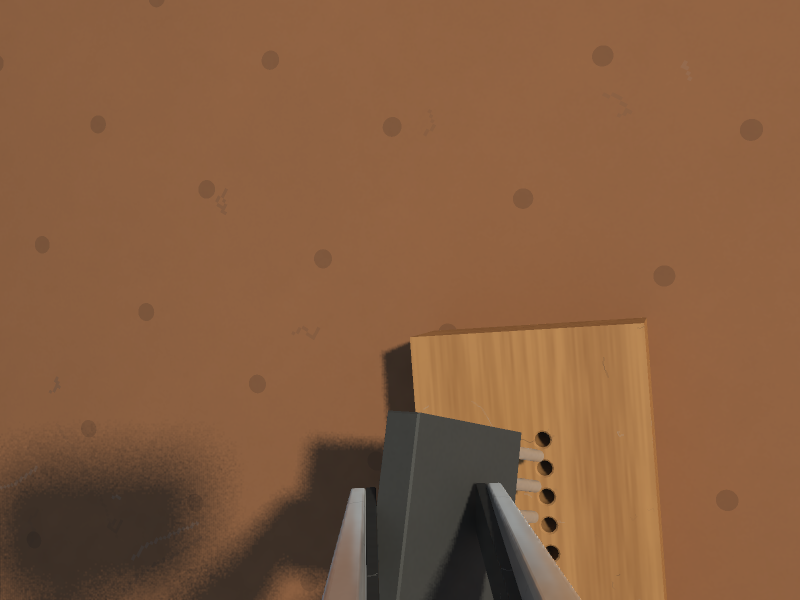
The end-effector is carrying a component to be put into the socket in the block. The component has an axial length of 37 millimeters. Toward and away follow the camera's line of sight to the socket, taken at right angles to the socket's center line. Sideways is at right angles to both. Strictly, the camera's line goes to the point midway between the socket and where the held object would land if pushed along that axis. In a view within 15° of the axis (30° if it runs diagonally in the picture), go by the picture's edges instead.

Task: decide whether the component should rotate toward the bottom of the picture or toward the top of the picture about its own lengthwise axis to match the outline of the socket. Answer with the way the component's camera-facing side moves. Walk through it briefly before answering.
Across its tip, its midline runs from [527, 585] to [539, 450]
Matched to the socket, that would run from [531, 586] to [535, 450]
So it's rolled about 4° toward the bottom of the picture
Final answer: Up

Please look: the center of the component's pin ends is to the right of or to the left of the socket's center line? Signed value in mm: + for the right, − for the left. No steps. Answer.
-0.3

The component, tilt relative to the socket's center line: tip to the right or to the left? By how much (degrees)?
29° right

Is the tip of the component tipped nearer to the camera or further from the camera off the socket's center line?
Further

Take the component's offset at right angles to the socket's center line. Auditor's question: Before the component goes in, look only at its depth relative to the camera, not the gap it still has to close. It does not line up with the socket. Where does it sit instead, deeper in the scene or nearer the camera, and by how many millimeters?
Deeper in the scene, 1.5 mm

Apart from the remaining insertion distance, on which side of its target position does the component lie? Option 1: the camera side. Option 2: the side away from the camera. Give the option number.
2
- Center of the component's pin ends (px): [533, 517]
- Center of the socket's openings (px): [546, 496]
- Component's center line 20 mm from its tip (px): [462, 511]
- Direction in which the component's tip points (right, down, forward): [0.65, 0.21, 0.73]
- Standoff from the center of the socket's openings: 9.5 mm
